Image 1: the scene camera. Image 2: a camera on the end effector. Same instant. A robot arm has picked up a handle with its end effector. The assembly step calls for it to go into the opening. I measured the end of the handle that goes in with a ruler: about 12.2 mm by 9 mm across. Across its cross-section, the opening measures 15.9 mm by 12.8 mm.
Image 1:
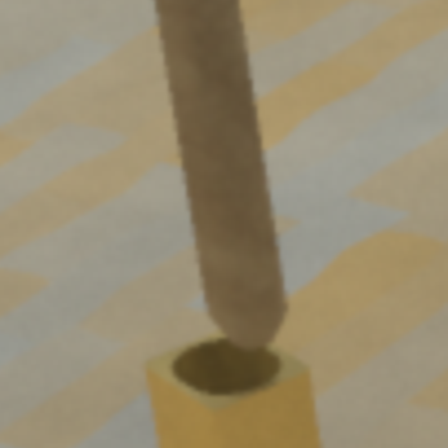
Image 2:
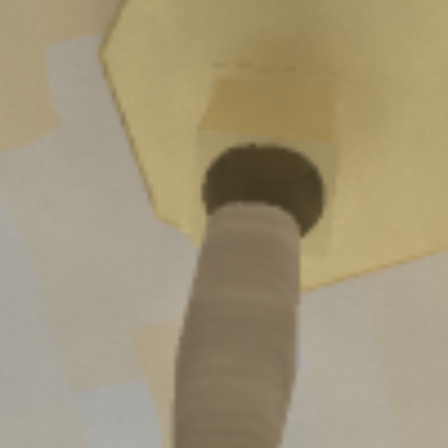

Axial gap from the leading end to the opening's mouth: 3.2 mm
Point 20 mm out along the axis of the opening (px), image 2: [257, 237]
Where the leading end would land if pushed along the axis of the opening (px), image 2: [254, 224]
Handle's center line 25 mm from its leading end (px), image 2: [245, 289]

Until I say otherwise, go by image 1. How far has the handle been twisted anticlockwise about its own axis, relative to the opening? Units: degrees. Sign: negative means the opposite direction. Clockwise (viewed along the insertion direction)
0
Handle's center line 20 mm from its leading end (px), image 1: [229, 201]
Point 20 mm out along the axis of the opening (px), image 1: [204, 232]
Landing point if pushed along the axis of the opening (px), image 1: [254, 357]
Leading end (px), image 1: [251, 336]
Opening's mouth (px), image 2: [263, 195]

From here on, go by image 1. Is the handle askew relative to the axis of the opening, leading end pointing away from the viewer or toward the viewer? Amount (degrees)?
0°
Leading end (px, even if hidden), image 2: [253, 230]
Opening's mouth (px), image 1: [226, 366]

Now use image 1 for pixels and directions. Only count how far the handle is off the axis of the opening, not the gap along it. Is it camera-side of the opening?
No.

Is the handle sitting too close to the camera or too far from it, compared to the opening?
Too far

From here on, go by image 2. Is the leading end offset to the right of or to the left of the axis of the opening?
Left
